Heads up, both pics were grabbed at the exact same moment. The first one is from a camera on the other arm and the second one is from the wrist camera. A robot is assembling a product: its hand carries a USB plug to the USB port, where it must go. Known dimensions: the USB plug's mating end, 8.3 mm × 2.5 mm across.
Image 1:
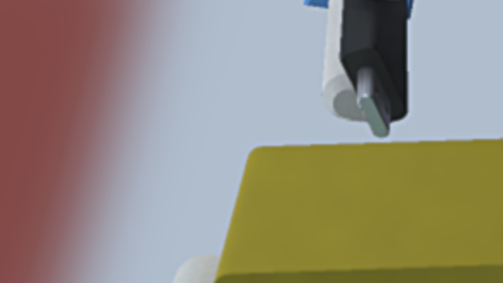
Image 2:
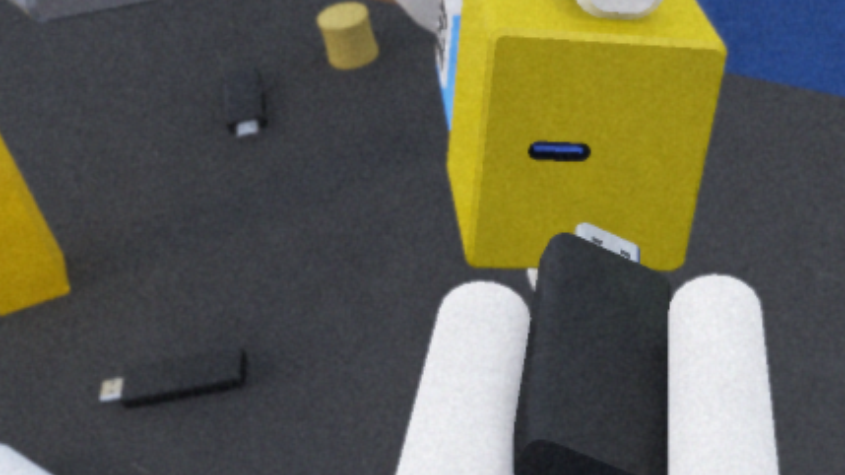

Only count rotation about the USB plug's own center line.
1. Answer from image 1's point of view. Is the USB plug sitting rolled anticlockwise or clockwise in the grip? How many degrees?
anticlockwise, 29.5 deg
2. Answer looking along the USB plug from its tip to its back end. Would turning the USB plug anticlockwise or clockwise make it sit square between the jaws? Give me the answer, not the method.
clockwise
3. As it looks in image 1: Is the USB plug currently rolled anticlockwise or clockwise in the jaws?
anticlockwise
